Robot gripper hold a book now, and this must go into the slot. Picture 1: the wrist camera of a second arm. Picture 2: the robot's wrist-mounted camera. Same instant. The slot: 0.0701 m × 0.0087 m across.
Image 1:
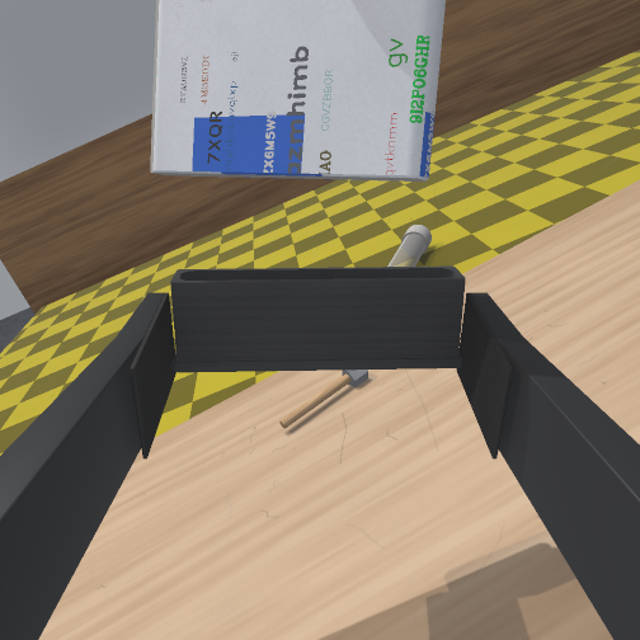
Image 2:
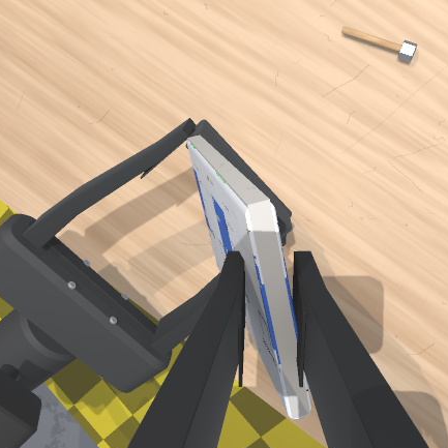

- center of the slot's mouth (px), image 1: [317, 274]
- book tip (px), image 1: [276, 176]
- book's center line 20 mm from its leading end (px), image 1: [282, 83]
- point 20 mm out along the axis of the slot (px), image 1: [318, 195]
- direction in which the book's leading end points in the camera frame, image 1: [-0.07, 0.99, 0.14]
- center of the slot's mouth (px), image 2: [241, 189]
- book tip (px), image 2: [210, 206]
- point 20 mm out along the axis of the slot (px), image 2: [241, 202]
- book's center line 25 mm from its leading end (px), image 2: [219, 220]
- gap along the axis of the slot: 26 mm
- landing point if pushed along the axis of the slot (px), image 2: [213, 189]
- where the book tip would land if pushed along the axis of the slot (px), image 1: [278, 288]

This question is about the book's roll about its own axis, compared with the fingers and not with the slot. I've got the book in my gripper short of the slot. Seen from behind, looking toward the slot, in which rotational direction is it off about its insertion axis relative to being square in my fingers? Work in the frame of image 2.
Counter-clockwise

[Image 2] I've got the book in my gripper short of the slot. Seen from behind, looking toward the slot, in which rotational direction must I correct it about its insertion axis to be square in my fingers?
Clockwise

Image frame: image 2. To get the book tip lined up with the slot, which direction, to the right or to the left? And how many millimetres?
15 mm right

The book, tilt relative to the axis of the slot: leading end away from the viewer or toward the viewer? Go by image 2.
away

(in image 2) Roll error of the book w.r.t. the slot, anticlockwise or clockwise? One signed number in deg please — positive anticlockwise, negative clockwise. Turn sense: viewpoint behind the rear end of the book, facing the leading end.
-31

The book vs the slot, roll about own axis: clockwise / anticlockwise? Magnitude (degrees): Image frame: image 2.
31° clockwise

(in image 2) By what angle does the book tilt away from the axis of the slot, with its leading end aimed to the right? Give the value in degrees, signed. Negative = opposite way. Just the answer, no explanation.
-12

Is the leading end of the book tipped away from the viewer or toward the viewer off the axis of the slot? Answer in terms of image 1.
toward

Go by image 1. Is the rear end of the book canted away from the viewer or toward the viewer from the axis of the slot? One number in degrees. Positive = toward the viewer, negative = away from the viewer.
-13

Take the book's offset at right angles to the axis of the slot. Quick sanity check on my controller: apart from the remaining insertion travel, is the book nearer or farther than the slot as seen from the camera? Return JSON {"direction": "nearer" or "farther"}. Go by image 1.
{"direction": "nearer"}
